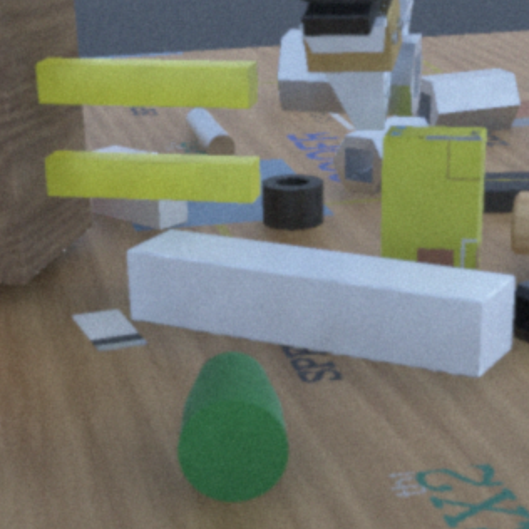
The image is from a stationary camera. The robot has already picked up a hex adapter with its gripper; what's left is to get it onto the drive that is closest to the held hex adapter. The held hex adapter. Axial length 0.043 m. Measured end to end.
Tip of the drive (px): (253, 85)
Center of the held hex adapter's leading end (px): (285, 70)
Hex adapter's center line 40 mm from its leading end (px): (408, 75)
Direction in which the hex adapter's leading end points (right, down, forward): [-0.97, -0.11, 0.20]
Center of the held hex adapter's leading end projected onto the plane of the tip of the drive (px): (255, 69)
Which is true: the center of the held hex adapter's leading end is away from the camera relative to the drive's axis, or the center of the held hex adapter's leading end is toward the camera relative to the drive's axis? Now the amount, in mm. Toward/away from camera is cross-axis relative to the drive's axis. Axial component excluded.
Unclear from this view: probably between 2.0 mm toward and 8.0 mm away. A closer look or another angle would help.
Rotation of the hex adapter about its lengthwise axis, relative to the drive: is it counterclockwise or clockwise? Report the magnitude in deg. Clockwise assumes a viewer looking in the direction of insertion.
Counterclockwise, 2°
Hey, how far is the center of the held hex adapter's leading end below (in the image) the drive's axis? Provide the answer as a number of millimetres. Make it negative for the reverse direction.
-4.8
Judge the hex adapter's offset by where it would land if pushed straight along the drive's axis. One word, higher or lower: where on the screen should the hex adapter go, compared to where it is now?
lower
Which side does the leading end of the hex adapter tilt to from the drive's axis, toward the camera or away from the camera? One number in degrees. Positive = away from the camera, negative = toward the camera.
0
